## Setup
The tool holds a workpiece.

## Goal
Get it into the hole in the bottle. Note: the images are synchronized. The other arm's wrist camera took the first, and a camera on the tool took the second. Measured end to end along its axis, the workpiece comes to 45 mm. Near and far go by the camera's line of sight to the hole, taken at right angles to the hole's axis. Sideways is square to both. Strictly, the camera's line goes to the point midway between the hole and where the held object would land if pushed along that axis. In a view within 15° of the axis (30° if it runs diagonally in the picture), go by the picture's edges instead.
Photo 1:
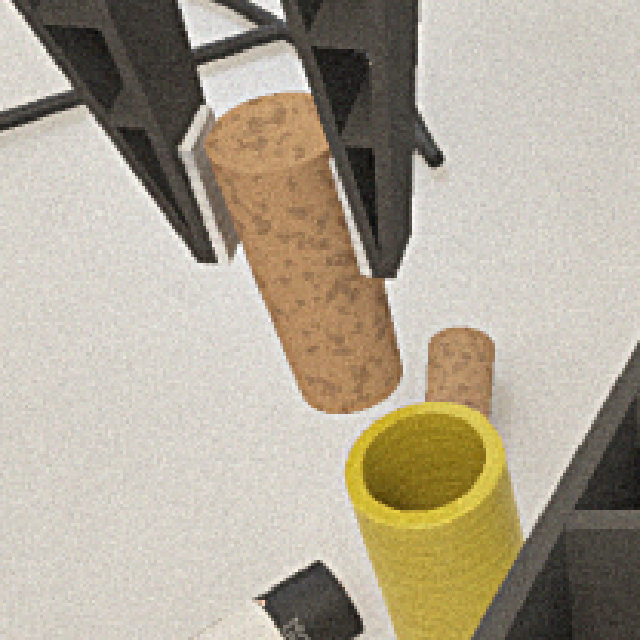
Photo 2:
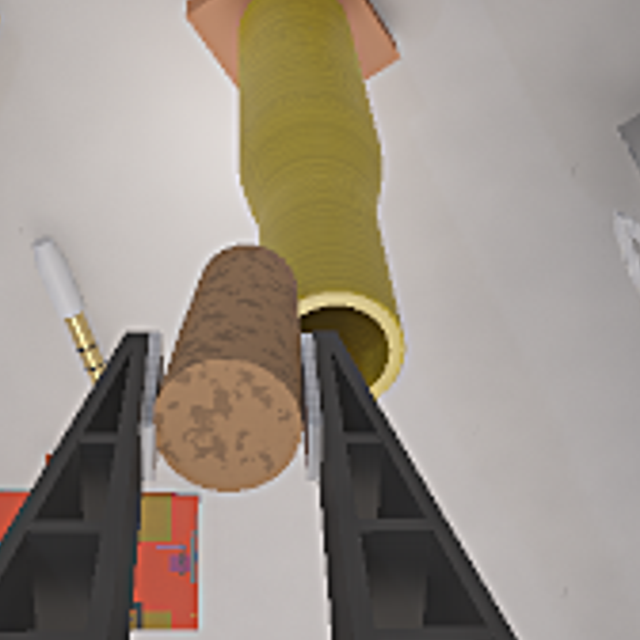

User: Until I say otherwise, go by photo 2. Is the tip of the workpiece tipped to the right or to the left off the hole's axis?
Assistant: Right
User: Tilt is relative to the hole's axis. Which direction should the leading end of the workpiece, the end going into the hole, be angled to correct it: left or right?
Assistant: left
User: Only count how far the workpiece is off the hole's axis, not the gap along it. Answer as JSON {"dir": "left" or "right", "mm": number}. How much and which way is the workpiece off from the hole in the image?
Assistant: {"dir": "left", "mm": 12.5}
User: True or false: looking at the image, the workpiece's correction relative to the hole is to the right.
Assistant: True
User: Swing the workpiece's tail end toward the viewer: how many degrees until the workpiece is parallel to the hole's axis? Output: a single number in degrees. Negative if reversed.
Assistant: -7
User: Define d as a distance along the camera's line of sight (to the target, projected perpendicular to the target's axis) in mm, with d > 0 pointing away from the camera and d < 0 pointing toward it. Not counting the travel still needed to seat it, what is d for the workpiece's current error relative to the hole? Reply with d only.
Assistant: -13.4
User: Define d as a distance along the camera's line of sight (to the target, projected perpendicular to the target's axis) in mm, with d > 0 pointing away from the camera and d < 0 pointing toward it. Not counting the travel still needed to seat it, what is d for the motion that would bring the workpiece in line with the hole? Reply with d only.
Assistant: 13.4
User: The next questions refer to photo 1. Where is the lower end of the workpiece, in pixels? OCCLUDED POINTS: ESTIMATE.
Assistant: [352, 378]
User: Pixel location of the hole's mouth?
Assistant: [423, 461]
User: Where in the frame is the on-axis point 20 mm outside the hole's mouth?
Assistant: [399, 373]
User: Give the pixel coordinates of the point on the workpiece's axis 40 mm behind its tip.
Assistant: [284, 162]
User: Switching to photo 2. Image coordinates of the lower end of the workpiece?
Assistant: [248, 290]
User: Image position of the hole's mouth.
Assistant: [334, 353]
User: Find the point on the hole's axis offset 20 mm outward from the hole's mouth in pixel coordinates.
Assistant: [342, 423]
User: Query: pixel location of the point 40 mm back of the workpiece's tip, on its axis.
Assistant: [230, 407]
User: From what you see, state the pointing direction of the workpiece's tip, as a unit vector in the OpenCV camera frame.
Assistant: [0.02, -0.42, 0.91]
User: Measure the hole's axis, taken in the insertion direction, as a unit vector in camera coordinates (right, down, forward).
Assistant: [-0.04, -0.52, 0.85]
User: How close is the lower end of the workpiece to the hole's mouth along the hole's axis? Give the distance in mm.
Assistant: 2.0 mm
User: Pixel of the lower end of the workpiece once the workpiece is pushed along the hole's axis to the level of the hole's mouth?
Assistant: [248, 284]
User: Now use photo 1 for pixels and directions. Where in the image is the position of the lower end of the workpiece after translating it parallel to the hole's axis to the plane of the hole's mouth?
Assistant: [354, 387]
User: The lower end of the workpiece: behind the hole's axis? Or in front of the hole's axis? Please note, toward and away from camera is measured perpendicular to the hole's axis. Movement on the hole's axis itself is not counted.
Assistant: Behind
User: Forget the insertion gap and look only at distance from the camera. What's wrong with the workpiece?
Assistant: Too far from the camera.
